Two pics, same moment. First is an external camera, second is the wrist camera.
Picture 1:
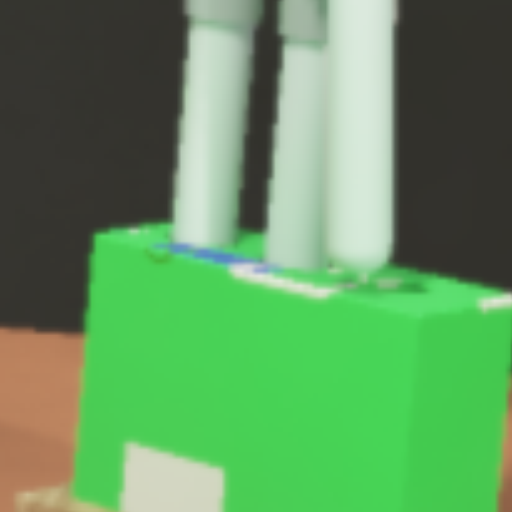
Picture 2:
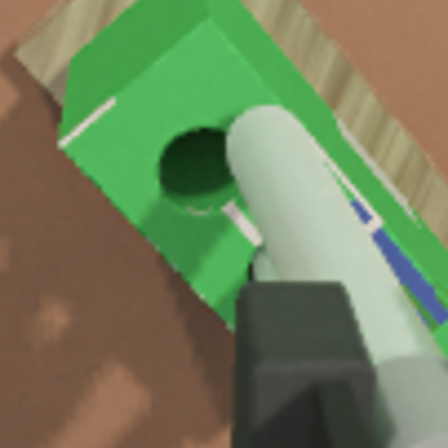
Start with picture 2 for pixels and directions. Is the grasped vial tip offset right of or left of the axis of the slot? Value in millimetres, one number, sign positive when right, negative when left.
8.4
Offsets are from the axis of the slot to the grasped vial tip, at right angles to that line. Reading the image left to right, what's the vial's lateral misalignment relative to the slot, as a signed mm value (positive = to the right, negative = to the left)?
+8.4 mm
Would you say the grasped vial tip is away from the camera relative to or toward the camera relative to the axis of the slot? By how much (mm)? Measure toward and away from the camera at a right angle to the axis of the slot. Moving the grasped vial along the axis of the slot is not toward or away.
toward, 4.6 mm
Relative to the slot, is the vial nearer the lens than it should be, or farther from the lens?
Nearer
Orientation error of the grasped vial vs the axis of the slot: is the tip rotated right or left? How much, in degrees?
left, 5°
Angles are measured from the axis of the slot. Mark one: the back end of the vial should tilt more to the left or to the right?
left
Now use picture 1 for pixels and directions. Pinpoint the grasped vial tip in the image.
(358, 275)
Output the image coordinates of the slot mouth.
(393, 284)
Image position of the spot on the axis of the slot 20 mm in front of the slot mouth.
(405, 163)
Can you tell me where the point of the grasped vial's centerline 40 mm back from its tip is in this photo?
(360, 27)
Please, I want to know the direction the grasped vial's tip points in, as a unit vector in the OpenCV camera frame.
[-0.01, 0.99, 0.14]
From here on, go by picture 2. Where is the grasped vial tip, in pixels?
(259, 134)
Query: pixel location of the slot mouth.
(202, 172)
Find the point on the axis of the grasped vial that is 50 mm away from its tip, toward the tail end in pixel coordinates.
(338, 285)
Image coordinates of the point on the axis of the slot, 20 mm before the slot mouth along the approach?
(208, 226)
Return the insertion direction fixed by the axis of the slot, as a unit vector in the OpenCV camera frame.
[0.05, -0.50, 0.86]
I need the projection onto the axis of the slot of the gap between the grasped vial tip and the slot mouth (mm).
2.6 mm
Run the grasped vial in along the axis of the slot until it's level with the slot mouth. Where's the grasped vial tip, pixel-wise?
(258, 128)
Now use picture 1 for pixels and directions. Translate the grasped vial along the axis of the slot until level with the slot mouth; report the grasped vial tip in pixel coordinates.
(356, 291)
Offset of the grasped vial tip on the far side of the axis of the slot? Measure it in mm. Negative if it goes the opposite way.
-7.7
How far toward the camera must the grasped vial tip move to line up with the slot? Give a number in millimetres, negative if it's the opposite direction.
-7.7
